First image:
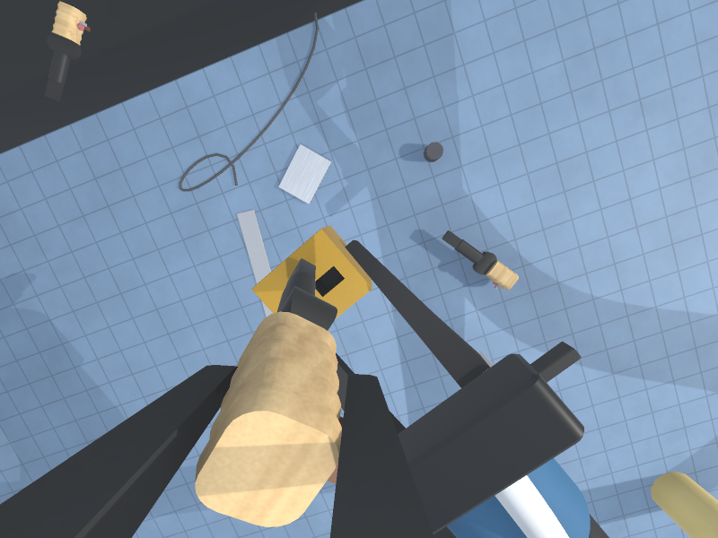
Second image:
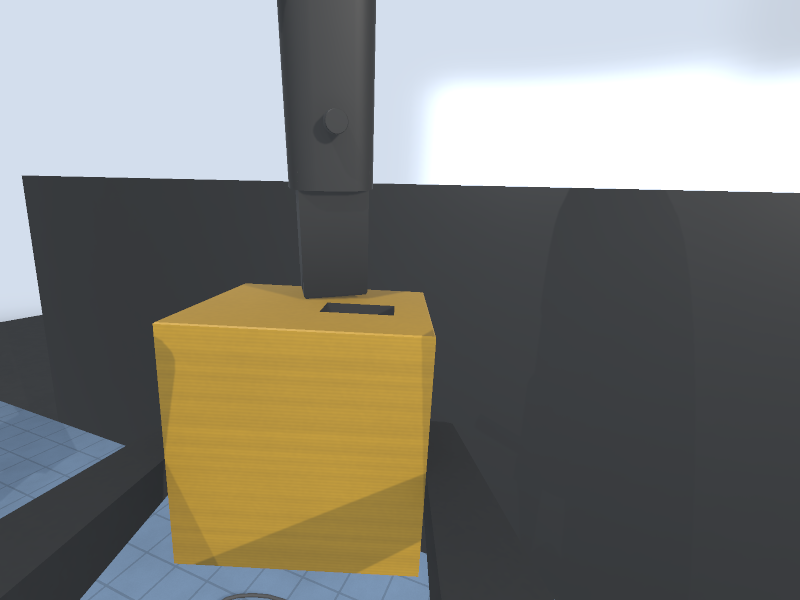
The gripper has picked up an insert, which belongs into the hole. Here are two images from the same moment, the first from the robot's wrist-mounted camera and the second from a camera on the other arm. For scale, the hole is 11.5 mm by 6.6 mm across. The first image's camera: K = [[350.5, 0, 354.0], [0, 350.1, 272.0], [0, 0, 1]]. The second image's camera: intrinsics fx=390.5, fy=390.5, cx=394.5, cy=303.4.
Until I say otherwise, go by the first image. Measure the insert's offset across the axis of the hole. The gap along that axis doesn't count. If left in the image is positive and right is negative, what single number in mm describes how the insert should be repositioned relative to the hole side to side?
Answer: -10.2 mm
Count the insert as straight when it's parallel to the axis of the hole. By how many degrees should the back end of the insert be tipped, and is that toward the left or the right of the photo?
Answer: 7°, toward the left.
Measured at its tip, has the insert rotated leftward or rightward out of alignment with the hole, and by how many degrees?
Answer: Leftward, 7°
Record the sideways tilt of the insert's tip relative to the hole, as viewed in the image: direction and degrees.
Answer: Left, 7°
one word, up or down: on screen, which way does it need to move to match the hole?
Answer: down
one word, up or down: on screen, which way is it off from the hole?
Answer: up
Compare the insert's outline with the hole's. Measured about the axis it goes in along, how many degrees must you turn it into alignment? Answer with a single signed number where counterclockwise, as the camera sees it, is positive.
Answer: -19 degrees
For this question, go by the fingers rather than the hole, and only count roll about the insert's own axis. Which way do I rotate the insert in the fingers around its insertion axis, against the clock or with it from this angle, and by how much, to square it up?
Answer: Against the clock, 28°
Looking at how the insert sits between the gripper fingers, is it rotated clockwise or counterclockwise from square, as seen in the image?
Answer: Clockwise
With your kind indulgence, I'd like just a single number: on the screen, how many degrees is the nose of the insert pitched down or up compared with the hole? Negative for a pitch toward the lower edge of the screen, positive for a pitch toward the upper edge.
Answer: +8°
